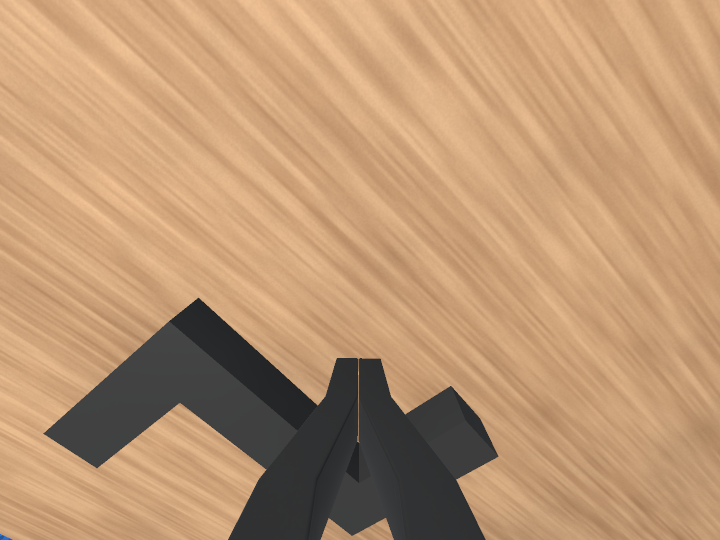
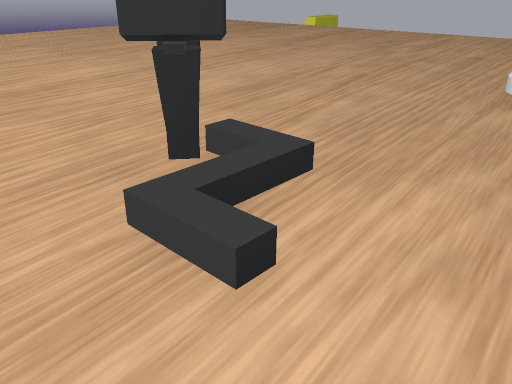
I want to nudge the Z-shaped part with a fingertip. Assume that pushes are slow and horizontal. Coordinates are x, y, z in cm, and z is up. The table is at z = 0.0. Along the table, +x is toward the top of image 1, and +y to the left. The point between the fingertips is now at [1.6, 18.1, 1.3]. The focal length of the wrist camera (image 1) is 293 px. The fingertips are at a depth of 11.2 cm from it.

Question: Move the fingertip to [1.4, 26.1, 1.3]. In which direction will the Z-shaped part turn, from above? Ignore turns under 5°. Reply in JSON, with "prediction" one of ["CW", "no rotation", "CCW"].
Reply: {"prediction": "CCW"}

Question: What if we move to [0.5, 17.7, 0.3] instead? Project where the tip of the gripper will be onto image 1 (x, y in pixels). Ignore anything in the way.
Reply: [369, 384]

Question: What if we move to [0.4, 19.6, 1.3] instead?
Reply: [321, 404]

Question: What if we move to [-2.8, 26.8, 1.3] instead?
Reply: [158, 461]
